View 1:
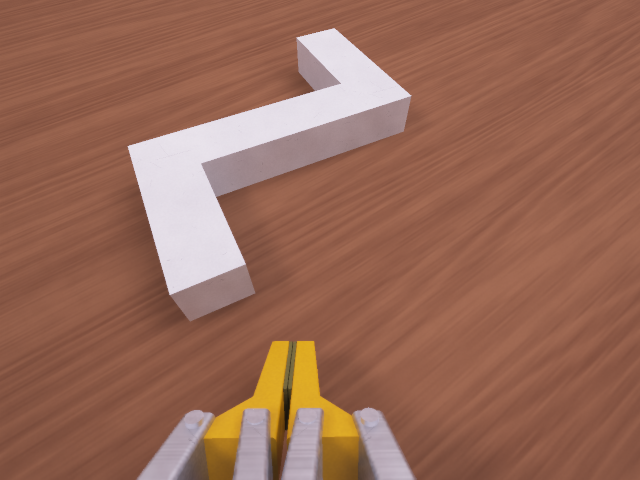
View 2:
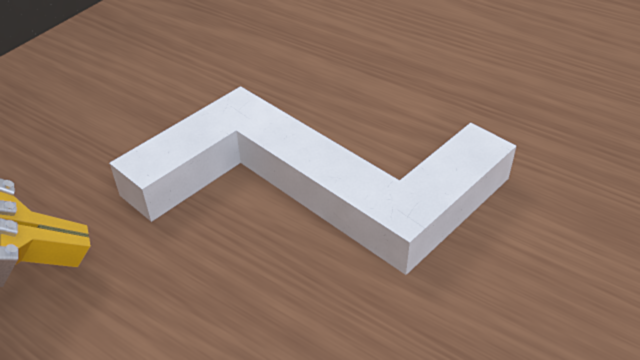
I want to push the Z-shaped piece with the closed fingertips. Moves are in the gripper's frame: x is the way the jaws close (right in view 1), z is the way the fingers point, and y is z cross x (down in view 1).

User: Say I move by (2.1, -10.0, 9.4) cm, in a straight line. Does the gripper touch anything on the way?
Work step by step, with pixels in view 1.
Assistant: Path of the gripper's tip: (293, 359) to (340, 84)
Height above the table: 1.5 cm to 3.8 cm
Nothing is in the way.
Answer: No

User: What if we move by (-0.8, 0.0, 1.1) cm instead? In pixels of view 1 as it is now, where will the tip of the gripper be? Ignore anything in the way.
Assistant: (275, 343)

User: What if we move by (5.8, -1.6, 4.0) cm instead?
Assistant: (429, 272)
